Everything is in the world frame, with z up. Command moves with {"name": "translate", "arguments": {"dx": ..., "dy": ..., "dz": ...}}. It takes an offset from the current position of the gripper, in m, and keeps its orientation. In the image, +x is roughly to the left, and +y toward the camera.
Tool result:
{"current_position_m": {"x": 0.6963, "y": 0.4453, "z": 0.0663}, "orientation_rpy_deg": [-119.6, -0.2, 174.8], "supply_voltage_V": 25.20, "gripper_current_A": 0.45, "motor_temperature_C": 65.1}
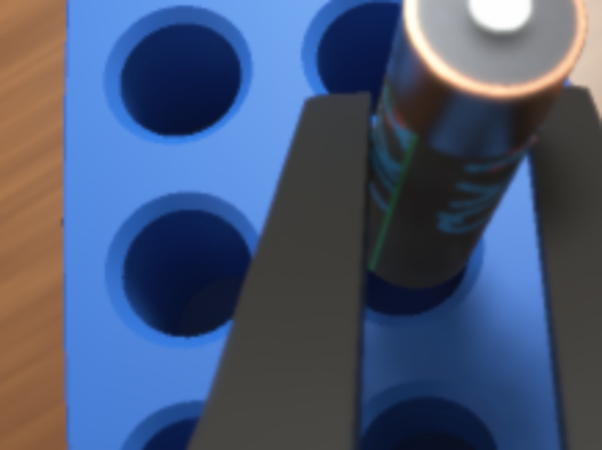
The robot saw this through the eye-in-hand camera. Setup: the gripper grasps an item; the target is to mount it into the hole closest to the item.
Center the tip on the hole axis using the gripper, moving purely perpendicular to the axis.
{"name": "translate", "arguments": {"dx": 0.0018, "dy": 0.0001, "dz": 0.0000}}
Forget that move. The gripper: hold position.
{"name": "translate", "arguments": {"dx": 0.0000, "dy": 0.0000, "dz": 0.0000}}
